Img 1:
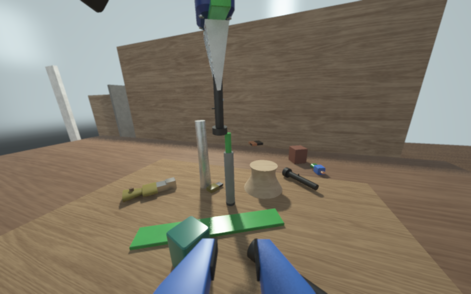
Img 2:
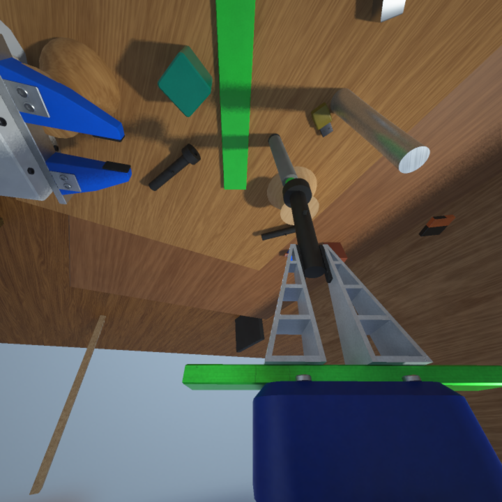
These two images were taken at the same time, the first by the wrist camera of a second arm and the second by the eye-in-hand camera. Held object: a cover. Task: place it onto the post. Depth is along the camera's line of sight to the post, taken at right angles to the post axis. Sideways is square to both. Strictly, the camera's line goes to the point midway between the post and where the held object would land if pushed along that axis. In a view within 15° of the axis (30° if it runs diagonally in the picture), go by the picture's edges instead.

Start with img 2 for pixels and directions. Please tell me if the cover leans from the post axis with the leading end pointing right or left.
Right

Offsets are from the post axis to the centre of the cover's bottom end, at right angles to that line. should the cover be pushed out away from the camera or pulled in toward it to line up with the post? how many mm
pushed out away from the camera, 12.1 mm

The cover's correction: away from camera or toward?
Away from the camera.
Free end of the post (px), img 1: x=227, y=133
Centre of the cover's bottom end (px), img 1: x=219, y=133
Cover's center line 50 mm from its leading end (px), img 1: x=218, y=95
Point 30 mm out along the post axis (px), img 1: x=226, y=111
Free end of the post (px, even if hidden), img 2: x=297, y=201
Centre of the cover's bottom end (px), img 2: x=295, y=190
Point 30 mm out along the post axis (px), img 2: x=307, y=227
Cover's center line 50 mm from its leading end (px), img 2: x=306, y=238
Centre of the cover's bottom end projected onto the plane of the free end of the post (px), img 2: x=295, y=189
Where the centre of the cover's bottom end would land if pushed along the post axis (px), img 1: x=219, y=134
